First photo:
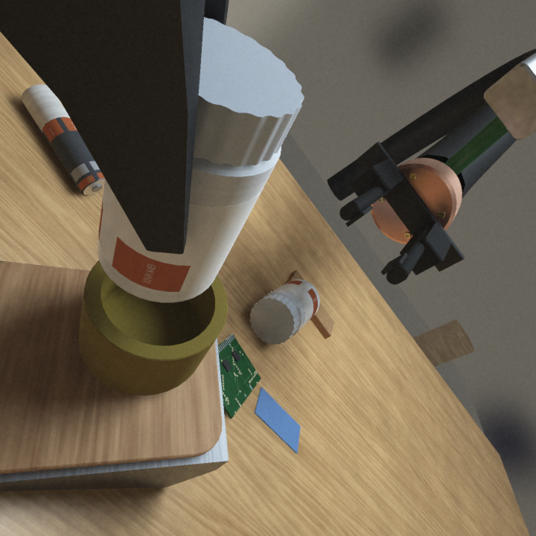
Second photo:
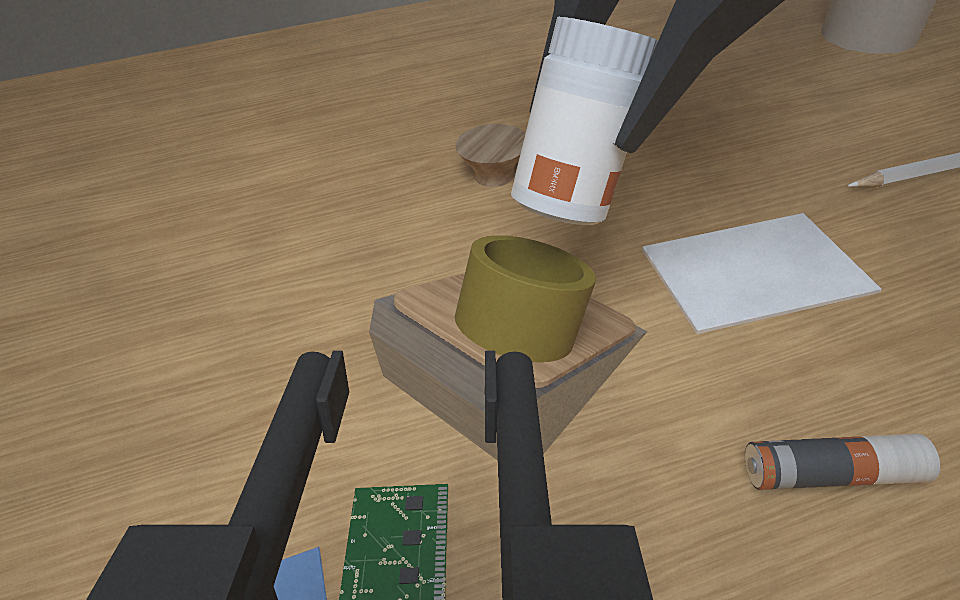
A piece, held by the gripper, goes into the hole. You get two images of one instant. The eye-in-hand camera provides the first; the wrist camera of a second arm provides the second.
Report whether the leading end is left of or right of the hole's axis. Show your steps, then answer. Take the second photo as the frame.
Leading end at (556, 209), hole at (534, 260)
Gap along the axis ≈ 22.0 mm
Pushed straight in, it lands at (542, 259)
Its miss has a component of 7.3 px right
Scale that way ≈ 2.41 px/mm
Offset = 7.3 / 2.41 = 3.0 mm
Final answer: right
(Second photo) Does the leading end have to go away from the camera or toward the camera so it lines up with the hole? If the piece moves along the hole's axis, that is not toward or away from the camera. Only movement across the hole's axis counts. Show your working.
The second photo: leading end at (556, 209), hole at (534, 260)
The first photo: leading end at (160, 255), hole at (161, 294)
Let g be the gap along the axis, d the offset away from the second photo's camera, and s the offset to the right in the second photo
s ≈ 3.0 mm
In the second photo it looks 22.0 mm out along the axis: 0.94 g + 0.33 d = 22.0
In the first photo it looks 12.2 mm out along the axis: 0.58 g - 0.58 d + 0.58 s = 12.2
Solving: g = 22.0 mm, d = 4.0 mm
Final answer: toward
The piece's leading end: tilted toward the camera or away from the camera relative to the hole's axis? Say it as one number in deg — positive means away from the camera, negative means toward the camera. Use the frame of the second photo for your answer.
-1
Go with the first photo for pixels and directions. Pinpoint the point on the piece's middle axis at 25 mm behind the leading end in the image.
(177, 202)
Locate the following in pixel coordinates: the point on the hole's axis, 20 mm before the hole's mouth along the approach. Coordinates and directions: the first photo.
(173, 262)
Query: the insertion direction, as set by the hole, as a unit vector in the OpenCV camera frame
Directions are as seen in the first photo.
[-0.40, 0.60, 0.69]
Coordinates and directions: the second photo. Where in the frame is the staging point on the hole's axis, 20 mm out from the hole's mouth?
(547, 214)
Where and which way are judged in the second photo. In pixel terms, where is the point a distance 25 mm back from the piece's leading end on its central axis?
(574, 147)
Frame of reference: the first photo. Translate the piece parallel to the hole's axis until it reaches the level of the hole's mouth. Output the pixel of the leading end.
(148, 291)
